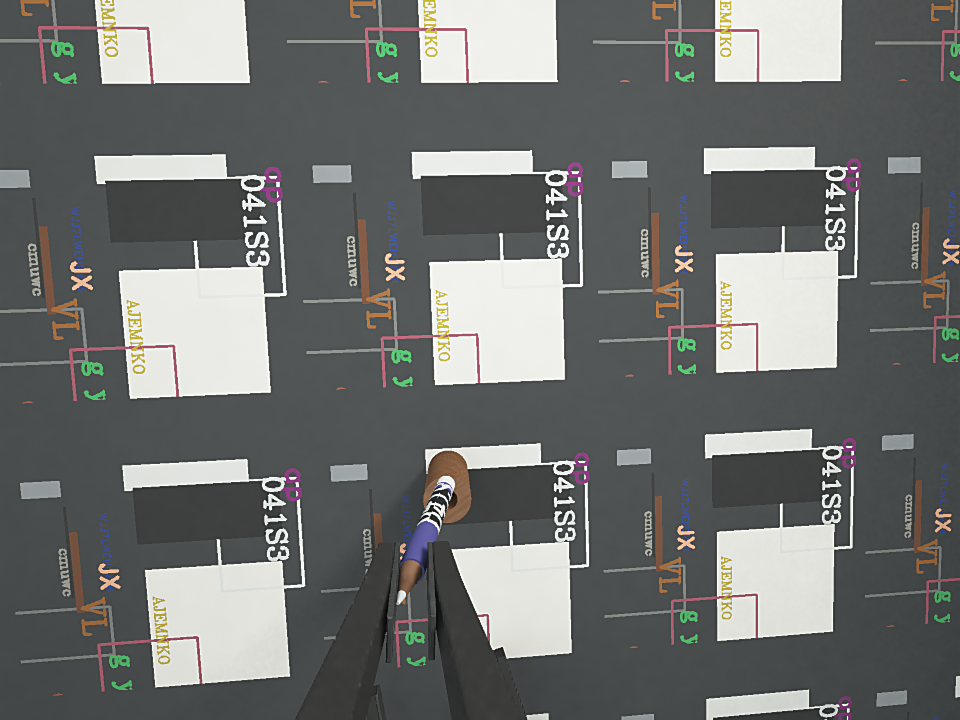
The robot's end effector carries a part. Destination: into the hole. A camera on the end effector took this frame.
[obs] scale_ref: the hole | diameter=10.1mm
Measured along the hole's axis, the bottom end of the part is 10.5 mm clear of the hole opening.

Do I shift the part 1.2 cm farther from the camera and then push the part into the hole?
Not yet. Tilt the part's back end 7 degrees right, pivoting on its leading end. Then make that move, and slide it straight in.
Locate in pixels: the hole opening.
(447, 499)
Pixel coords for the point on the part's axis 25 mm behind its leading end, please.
(438, 504)
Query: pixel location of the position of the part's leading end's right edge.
(453, 484)
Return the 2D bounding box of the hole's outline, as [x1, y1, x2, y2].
[437, 489, 457, 509]
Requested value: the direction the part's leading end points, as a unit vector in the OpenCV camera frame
[0.06, -0.06, 1.00]
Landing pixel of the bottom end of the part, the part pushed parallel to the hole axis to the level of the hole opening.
(446, 476)
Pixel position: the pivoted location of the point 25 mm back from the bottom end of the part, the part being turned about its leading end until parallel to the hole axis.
(445, 504)
